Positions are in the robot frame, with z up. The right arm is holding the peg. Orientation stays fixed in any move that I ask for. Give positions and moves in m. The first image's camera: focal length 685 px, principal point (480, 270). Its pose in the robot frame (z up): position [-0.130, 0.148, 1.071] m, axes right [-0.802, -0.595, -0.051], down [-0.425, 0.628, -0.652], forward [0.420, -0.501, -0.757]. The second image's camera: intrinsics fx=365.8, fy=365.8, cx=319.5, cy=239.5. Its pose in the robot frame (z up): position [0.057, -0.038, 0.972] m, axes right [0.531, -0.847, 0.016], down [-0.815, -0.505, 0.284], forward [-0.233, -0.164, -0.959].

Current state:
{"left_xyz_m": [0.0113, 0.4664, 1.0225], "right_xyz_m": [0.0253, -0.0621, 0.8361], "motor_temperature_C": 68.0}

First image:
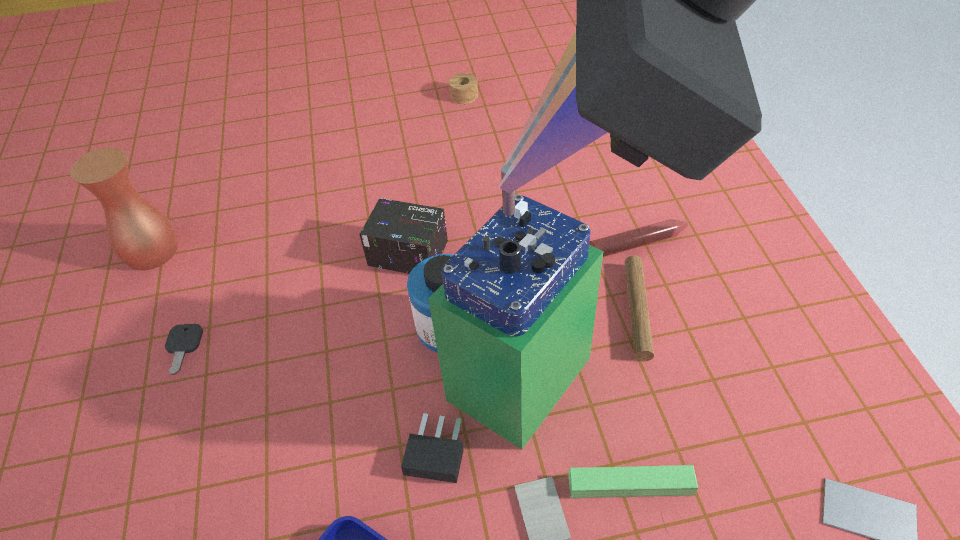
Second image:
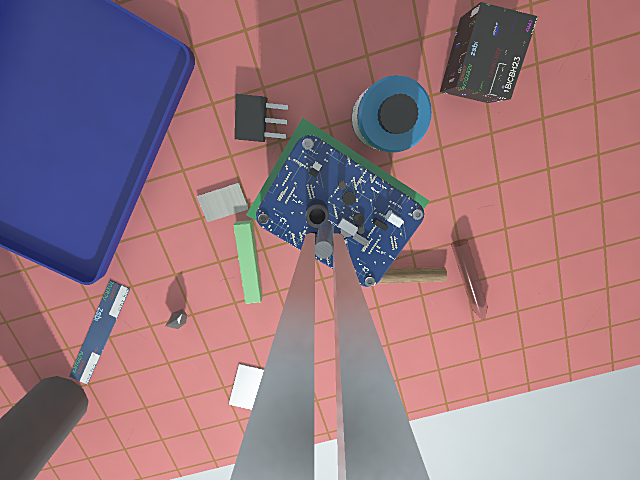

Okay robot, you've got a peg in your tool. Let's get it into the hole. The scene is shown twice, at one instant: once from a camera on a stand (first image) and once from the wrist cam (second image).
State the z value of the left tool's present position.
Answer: 1.0225 m
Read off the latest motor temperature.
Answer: 68.0 C
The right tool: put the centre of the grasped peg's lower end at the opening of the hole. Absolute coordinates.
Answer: [0.0232, -0.0590, 0.8114]
